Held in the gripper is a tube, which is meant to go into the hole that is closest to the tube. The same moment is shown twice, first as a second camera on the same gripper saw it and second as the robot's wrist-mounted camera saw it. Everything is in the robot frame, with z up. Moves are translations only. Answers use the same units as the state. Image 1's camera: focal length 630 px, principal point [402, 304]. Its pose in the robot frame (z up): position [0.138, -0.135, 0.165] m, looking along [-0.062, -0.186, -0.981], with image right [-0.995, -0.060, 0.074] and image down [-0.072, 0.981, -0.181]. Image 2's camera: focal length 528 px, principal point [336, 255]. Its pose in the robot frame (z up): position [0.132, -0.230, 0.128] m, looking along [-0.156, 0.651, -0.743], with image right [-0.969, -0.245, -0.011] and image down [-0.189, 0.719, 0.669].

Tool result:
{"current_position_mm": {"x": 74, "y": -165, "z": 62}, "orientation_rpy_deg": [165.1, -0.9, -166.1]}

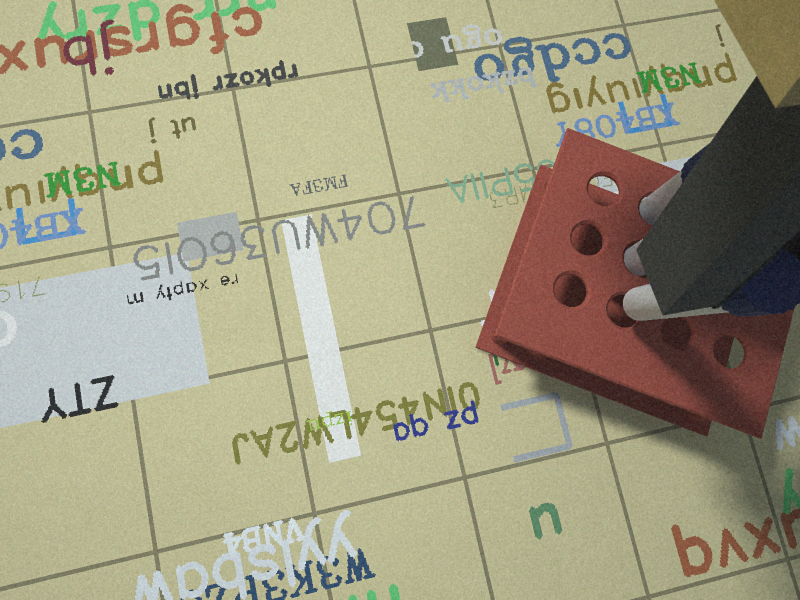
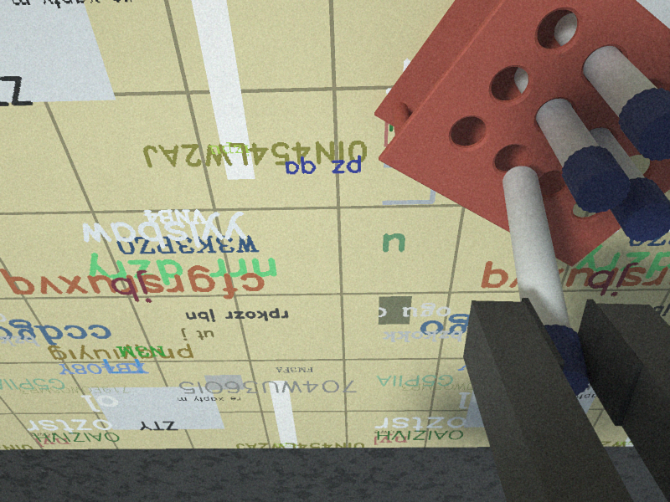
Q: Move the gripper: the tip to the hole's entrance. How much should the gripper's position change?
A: {"x": 0, "y": 0, "z": -8}
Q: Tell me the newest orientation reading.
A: [165.1, -0.9, -166.1]
